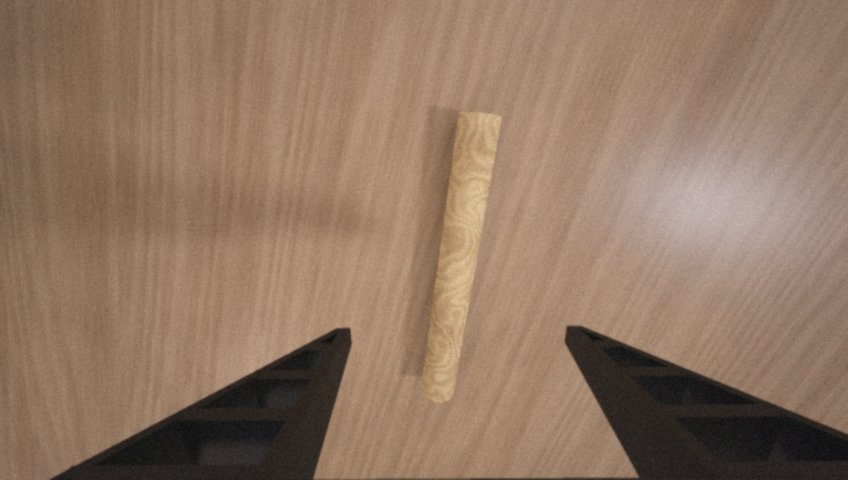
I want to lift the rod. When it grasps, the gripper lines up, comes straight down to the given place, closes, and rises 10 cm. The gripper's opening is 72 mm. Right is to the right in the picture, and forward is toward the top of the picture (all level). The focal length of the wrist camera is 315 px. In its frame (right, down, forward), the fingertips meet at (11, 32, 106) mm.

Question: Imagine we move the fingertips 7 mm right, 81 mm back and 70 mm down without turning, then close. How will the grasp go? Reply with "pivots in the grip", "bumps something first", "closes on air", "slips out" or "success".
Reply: success
